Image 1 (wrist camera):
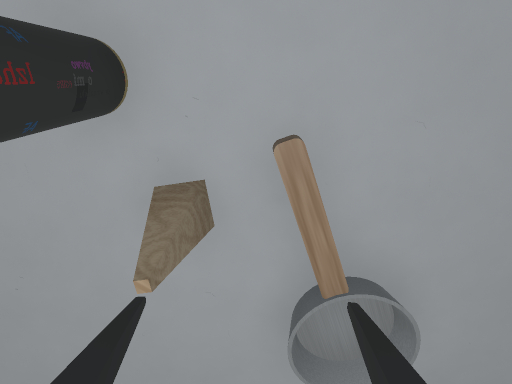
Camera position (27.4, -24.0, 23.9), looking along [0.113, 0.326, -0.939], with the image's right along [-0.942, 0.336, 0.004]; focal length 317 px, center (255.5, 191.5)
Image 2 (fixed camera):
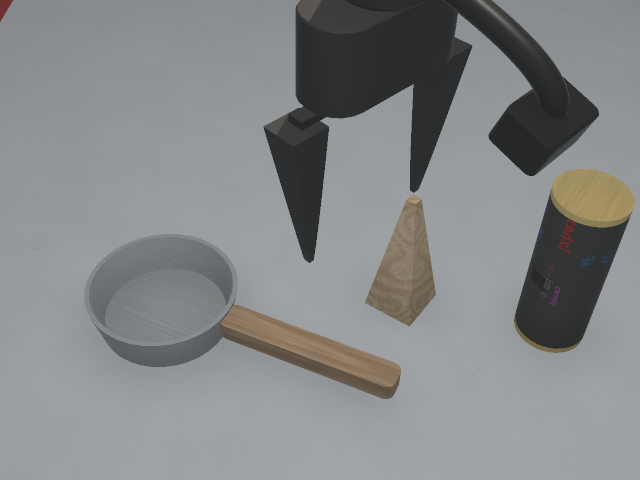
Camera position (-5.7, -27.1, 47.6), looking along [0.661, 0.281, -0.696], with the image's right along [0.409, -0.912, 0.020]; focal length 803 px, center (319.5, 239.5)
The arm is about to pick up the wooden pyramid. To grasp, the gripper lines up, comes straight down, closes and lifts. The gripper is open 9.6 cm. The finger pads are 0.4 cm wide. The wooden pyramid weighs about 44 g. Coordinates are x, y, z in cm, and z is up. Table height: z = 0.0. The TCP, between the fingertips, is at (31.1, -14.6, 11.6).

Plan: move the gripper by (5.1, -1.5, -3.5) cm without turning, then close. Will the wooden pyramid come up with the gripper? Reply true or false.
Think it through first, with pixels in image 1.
Open fingertips: (73, 264) and (239, 269)
Their height above the table: 8.1 cm
Way in: clear.
The fingers overlap it by 2.3 cm from their tips.
Width at the pads: 1.5 cm
Once gripped, the pads press on it about 15° from head-on.
Weight: about 44 g
Center of mass: (176, 223), 0.4 cm horizontally from the middle of where it's gripped
The pads can hold that.
Answer: true
